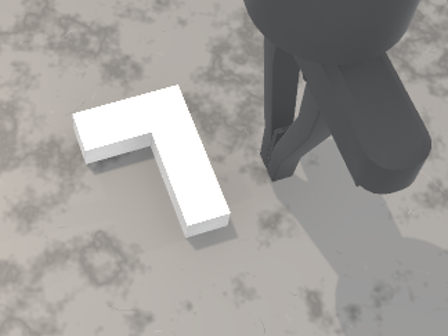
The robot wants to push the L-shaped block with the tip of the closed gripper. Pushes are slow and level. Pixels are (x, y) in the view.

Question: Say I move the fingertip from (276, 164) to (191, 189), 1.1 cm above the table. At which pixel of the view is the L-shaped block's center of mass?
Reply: (159, 150)

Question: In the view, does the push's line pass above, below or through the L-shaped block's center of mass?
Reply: Below it

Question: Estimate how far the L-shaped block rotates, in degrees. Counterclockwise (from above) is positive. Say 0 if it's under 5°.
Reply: -19
